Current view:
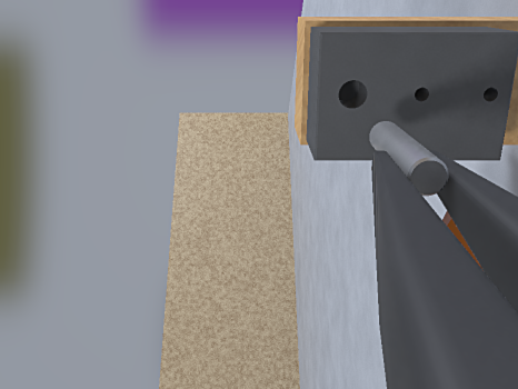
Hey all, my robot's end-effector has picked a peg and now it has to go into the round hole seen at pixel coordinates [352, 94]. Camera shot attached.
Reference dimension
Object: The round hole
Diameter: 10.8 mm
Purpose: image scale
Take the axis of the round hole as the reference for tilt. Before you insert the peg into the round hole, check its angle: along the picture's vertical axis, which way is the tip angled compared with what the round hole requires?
Down

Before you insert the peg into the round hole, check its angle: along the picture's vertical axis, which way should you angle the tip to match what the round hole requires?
Up

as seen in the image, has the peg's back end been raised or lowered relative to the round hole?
it's been raised.

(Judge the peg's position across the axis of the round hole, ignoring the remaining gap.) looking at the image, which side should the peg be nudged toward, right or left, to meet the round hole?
left

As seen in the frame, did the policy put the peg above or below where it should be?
Below

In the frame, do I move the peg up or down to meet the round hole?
up

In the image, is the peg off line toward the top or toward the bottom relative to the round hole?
Toward the bottom
